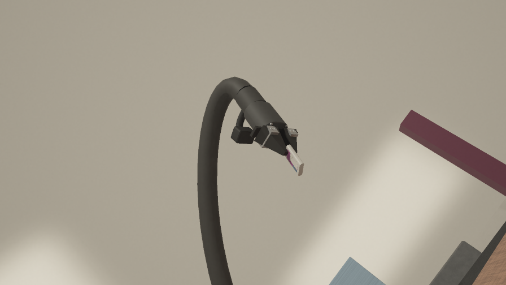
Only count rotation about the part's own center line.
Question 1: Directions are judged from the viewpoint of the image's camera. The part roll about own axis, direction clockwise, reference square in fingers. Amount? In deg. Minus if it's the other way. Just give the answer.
-30
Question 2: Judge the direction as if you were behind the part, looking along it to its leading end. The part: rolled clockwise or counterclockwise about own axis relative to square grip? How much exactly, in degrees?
Clockwise, 30 degrees
